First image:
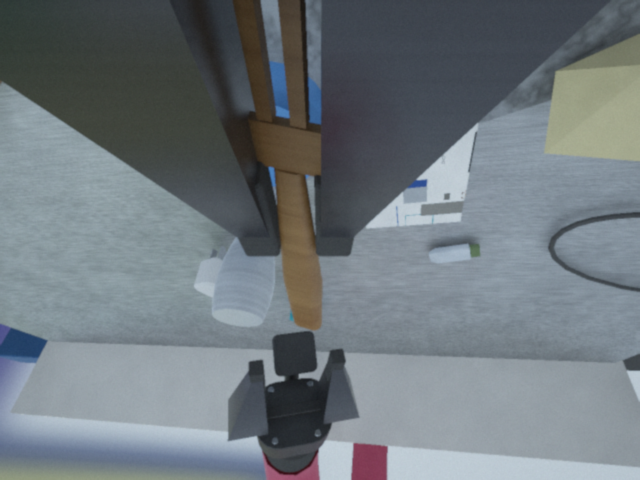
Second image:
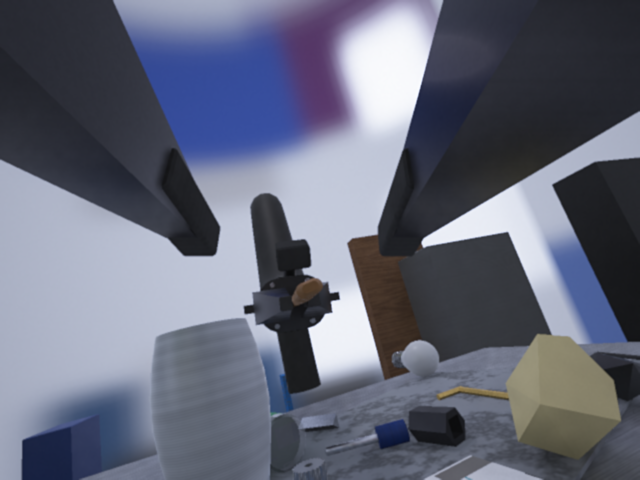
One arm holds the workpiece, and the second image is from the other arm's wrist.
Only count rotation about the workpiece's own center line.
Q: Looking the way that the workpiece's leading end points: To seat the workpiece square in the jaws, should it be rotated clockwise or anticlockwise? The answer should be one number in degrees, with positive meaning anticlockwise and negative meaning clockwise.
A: 16

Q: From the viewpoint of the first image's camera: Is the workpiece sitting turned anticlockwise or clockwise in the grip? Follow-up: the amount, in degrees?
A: Clockwise, 16°

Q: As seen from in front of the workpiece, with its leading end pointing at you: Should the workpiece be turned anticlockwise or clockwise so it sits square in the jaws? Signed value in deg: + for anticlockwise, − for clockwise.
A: -16

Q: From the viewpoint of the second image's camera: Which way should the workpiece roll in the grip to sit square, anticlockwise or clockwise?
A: Clockwise
